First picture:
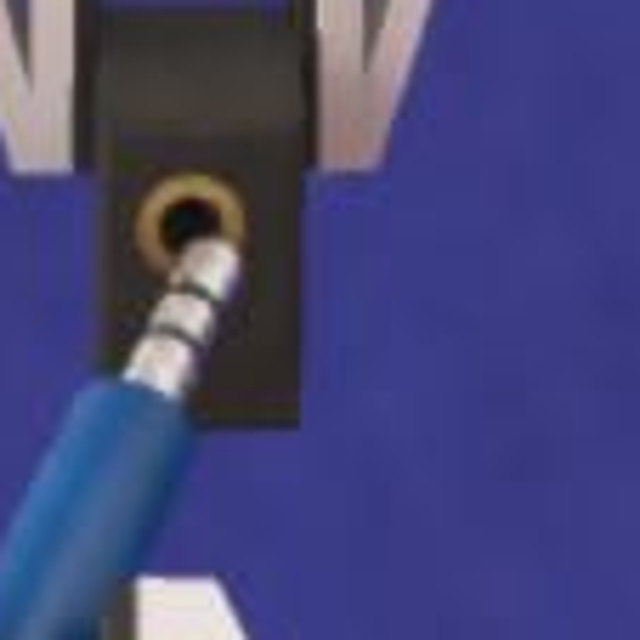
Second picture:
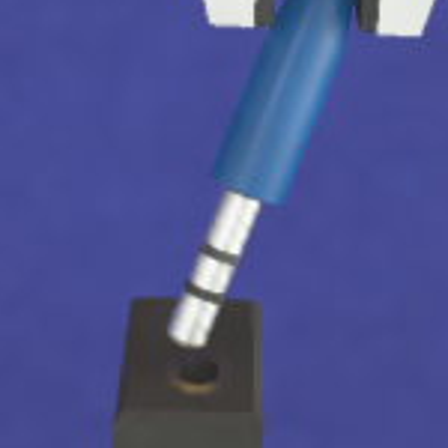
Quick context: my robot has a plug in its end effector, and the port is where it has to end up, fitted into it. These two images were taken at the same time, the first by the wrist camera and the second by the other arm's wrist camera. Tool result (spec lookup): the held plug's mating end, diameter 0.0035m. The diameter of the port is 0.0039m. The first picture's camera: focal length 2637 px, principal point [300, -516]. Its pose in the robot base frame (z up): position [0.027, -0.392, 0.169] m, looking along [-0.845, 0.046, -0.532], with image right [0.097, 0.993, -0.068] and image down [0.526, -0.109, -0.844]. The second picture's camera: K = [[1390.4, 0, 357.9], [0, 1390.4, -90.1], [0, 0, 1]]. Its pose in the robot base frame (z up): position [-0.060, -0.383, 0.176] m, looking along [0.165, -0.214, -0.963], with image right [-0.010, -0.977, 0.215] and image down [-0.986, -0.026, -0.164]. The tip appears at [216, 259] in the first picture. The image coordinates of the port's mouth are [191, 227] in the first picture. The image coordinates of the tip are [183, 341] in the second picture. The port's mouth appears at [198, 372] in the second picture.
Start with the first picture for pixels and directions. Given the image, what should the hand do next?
Tilt the plug's tail end 20.2 degrees right and 14.9 degrees to the near side, pivoting on its tip. Shift the plug 0.13 cm left and 0.10 cm to the near side. Then push it straight in.
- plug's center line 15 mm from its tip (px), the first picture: [127, 443]
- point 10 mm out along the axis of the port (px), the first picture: [194, 304]
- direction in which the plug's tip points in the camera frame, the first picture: [0.28, -0.38, 0.88]
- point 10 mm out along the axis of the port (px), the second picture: [204, 265]
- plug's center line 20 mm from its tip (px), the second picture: [272, 123]
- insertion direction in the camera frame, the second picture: [-0.08, 0.97, 0.24]
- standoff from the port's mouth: 0.23 cm
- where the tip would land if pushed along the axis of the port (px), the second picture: [182, 365]
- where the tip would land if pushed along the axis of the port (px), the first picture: [214, 242]

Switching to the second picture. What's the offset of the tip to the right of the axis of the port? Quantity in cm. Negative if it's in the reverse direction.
-0.14

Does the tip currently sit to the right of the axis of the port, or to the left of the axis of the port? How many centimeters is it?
0.14 cm left
